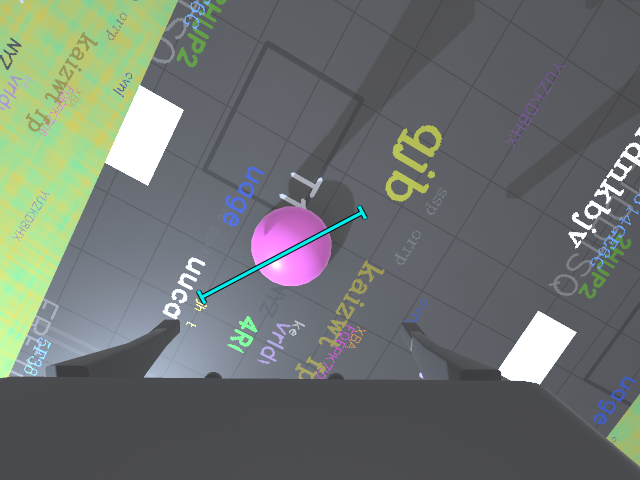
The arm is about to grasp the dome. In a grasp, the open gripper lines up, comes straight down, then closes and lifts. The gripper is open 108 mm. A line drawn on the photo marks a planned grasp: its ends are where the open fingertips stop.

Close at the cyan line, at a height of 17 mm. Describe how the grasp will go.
It slips out of the fingers as they lift.
